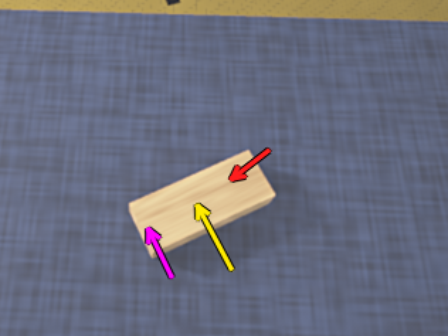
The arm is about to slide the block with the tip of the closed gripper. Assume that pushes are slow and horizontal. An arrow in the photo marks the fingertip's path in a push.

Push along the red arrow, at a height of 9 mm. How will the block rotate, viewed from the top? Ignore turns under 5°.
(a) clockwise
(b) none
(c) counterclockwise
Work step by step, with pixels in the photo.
The push goes from (268, 150) to (232, 178).
In the photo, it goes mostly left.
The center of mass is at (201, 203).
The push's line passes through the center of mass.
Pushing left, through the center of mass, slides it with almost no turn.
Answer: b
